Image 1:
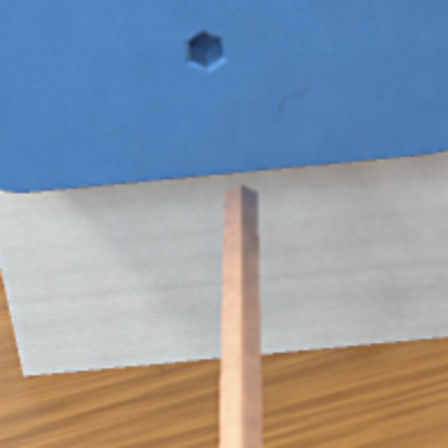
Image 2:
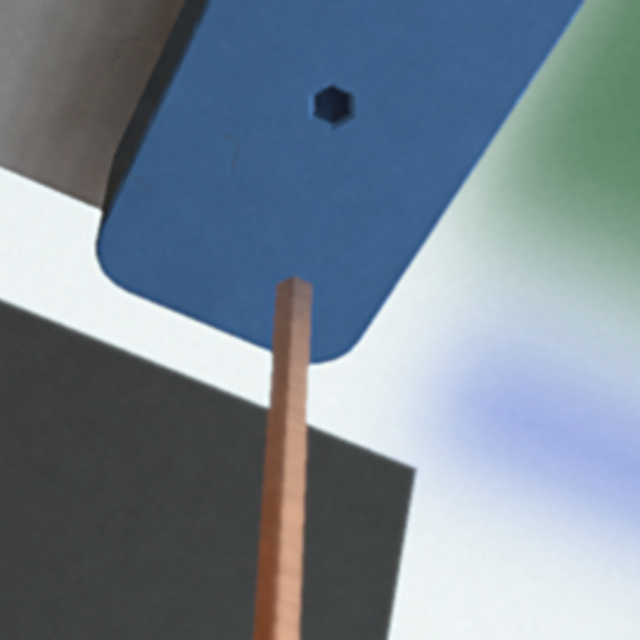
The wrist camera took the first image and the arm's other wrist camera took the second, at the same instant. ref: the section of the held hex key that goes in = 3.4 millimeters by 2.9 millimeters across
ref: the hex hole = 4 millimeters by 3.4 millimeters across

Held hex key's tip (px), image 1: [241, 199]
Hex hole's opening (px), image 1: [205, 51]
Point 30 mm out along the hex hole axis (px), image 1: [212, 213]
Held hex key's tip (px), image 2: [293, 291]
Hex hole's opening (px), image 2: [331, 107]
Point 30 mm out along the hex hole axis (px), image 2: [319, 301]
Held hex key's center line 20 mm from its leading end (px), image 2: [286, 443]
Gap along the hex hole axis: 26 mm
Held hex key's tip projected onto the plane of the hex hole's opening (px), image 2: [307, 123]
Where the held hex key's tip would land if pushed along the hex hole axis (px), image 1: [231, 60]

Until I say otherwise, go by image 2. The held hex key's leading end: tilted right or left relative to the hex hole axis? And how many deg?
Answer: 1° left

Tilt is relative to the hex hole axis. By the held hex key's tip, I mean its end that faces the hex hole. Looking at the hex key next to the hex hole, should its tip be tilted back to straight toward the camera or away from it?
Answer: Its tip should be tilted back toward the camera.

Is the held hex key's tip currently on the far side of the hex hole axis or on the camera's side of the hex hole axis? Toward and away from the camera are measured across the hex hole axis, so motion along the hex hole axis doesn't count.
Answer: Far side

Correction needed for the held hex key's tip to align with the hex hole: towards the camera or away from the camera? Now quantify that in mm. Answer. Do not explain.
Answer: 2 mm towards
